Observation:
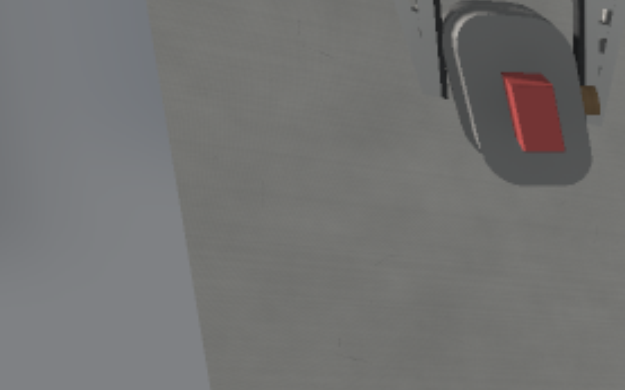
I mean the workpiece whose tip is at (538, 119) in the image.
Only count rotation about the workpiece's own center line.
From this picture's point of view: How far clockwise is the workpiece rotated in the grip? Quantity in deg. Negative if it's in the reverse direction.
-9
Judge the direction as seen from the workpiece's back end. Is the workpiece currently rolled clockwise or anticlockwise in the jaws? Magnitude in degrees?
clockwise, 9 degrees
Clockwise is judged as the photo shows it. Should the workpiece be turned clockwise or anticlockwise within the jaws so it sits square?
clockwise
